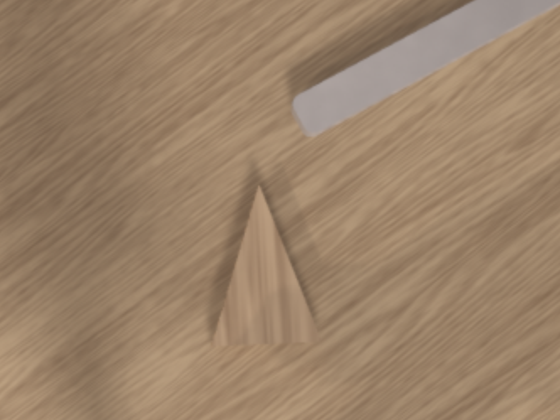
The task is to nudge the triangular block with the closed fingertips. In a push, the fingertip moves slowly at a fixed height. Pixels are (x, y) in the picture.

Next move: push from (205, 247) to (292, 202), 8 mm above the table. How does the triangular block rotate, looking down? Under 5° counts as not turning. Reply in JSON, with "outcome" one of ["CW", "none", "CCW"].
{"outcome": "CW"}
